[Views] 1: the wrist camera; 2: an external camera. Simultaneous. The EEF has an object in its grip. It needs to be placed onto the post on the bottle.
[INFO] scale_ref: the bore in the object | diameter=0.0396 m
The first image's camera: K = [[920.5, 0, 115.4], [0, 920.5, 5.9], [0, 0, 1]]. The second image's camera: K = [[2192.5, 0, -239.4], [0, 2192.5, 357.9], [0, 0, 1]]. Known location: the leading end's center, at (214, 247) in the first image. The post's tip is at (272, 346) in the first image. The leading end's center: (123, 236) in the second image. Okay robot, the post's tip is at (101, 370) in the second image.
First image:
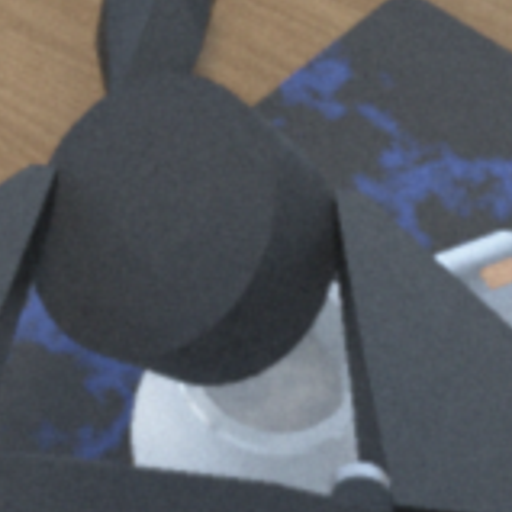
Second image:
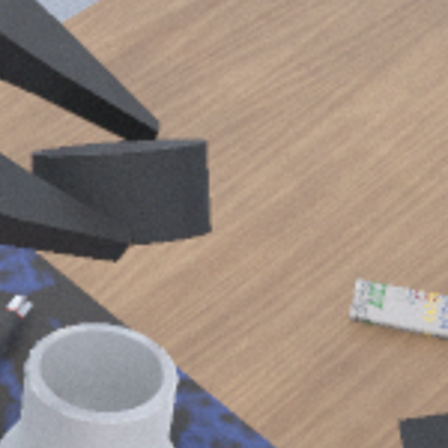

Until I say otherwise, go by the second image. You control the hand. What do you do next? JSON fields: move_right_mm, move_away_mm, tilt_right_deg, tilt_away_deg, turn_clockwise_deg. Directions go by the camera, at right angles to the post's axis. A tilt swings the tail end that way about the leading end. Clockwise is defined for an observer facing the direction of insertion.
{"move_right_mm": -1.3, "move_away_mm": -11.9, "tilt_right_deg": 10, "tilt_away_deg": -31, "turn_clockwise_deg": 0}
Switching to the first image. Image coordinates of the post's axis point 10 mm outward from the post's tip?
(276, 323)
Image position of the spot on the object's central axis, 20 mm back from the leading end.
(150, 210)
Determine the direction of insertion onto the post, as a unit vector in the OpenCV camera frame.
[0.04, 0.69, 0.72]
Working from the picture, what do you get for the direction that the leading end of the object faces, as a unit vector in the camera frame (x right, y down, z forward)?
[0.55, 0.46, 0.70]
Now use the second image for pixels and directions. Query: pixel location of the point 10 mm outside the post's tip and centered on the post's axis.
(105, 340)
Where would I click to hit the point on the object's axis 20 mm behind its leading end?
(118, 155)
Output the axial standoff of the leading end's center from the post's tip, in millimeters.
34.0 mm
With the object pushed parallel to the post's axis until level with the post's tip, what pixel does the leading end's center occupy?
(110, 340)
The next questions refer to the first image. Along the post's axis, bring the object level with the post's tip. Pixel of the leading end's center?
(208, 337)
